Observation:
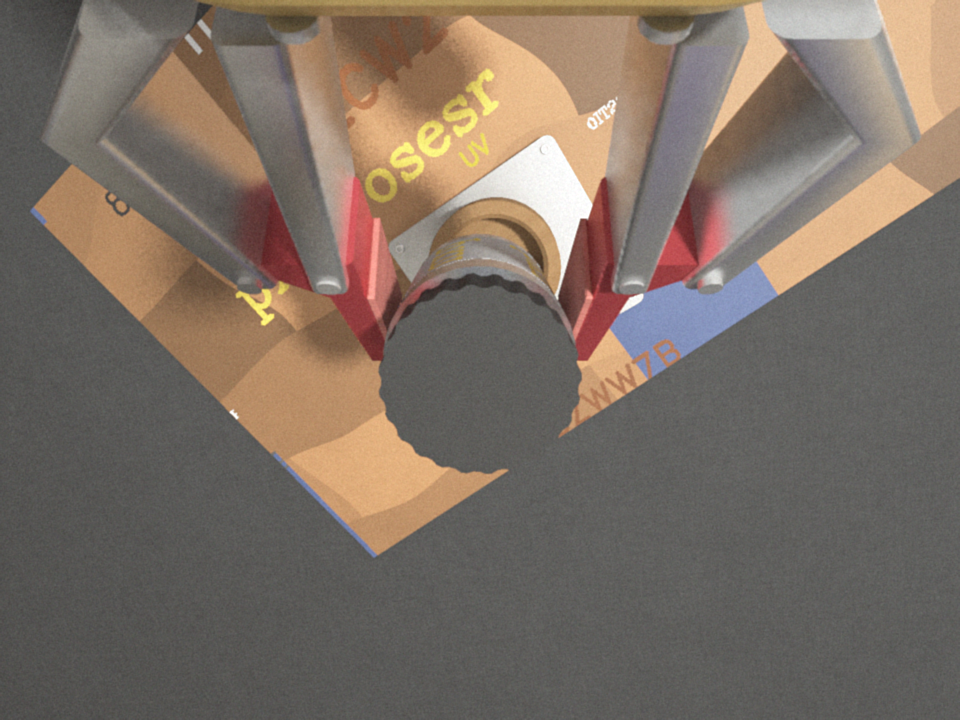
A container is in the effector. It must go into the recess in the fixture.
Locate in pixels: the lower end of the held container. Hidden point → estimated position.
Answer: [479, 302]
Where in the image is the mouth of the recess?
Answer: [493, 269]
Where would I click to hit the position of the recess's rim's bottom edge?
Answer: [493, 317]
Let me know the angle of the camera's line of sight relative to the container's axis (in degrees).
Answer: 14°
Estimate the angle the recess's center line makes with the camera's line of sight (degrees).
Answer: 12°
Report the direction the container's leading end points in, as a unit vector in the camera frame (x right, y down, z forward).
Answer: [0.00, -0.34, 0.94]
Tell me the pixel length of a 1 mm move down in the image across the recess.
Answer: 2.1
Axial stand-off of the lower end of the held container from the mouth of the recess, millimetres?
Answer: Unclear from nearly end-on: roughly 79 to 107 mm. A side view would settle it.
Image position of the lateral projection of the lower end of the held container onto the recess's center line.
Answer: [481, 320]
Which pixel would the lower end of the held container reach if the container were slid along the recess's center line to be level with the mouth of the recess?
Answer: [493, 256]
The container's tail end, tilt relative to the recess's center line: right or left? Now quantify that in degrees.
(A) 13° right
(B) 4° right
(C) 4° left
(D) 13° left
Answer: B
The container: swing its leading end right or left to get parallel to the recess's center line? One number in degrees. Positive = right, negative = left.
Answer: 4
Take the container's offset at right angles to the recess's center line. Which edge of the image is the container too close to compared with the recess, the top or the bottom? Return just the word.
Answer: top
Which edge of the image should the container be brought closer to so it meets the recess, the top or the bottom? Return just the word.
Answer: bottom
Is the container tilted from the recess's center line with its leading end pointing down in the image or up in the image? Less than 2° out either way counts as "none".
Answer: none
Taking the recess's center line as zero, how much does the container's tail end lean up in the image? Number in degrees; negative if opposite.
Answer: 1
